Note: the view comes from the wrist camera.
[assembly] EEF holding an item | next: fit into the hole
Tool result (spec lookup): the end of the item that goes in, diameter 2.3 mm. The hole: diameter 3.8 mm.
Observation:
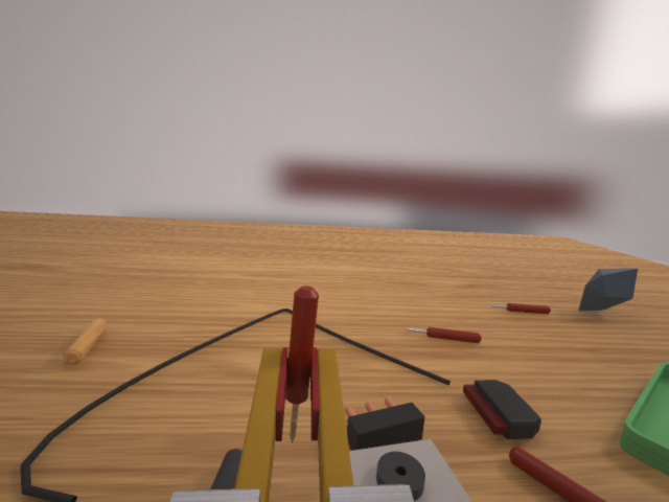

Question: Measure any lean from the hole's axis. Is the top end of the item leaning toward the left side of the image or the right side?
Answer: Right side

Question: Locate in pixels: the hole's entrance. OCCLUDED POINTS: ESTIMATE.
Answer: (401, 470)

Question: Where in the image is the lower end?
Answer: (291, 443)

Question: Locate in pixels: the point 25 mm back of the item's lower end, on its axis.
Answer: (297, 382)

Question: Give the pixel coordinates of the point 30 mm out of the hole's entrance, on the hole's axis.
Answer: (409, 396)

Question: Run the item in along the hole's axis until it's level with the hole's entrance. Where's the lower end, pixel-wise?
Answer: (291, 453)

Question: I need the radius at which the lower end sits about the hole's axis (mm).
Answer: 40.2
